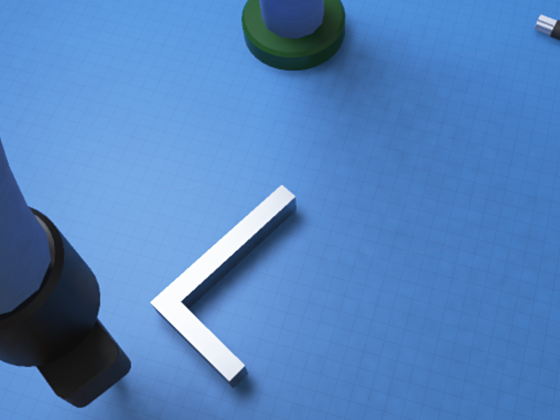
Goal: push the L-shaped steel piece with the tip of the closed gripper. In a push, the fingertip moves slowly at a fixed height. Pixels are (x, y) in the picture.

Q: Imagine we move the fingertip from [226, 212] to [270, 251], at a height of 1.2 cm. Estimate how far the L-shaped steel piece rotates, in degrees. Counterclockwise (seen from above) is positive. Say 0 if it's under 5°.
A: -26
